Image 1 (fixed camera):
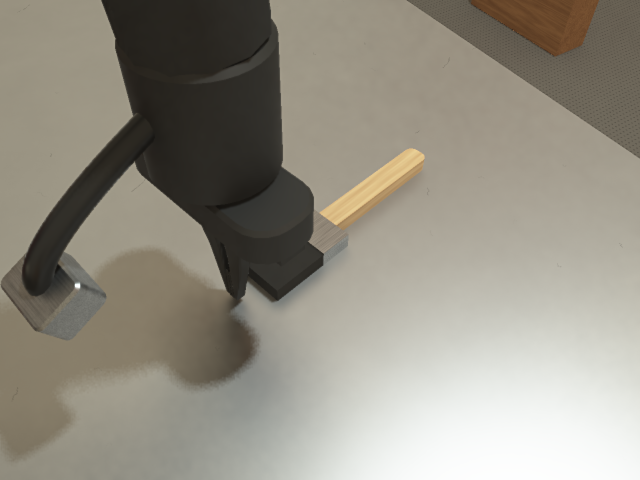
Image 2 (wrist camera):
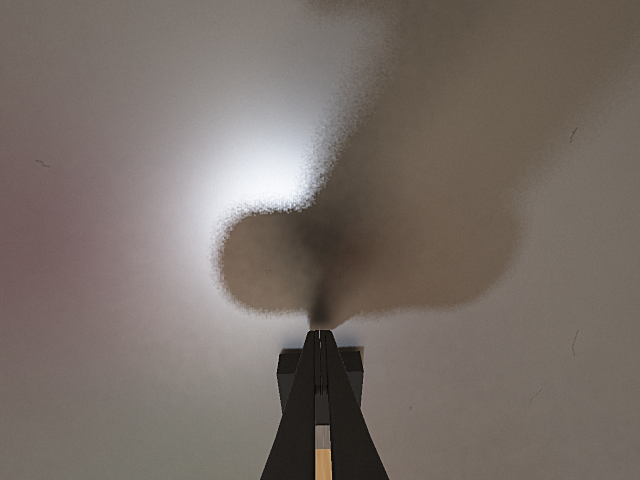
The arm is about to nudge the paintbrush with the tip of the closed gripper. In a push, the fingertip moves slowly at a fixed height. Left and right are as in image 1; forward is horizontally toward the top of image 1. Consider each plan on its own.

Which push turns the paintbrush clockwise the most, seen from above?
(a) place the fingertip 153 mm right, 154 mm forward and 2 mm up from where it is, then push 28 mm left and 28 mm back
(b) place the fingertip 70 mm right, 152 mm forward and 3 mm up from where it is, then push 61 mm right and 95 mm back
(b)

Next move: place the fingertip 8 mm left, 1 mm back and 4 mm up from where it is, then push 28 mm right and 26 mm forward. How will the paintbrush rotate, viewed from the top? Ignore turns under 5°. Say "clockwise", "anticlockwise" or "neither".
neither
